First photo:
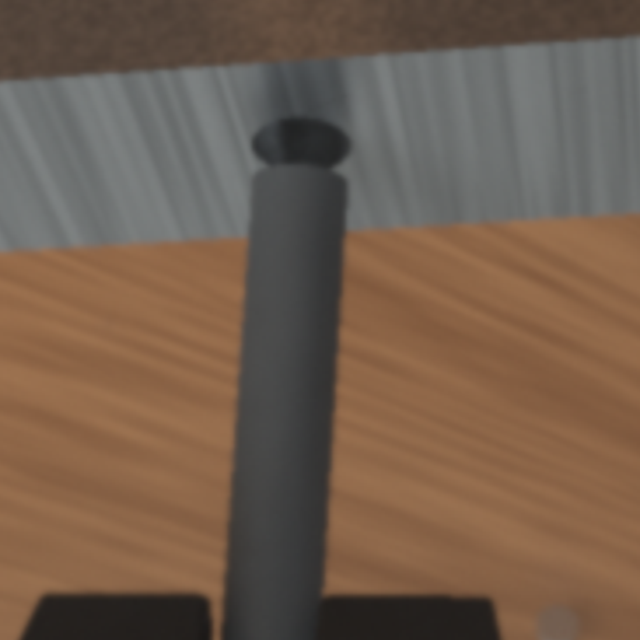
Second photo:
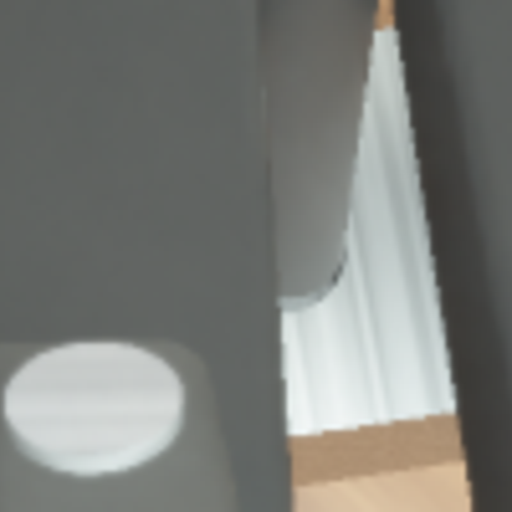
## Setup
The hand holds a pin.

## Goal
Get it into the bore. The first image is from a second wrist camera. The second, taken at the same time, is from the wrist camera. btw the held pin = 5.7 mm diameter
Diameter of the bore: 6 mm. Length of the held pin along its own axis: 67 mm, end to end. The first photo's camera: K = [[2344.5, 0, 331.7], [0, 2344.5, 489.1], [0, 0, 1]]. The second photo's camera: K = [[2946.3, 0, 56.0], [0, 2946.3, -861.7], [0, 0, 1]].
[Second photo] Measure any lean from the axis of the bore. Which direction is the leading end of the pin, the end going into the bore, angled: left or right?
left
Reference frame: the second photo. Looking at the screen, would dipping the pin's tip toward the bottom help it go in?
No
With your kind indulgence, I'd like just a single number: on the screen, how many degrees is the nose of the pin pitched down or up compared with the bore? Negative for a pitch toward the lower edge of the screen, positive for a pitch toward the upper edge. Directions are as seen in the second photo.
-12°
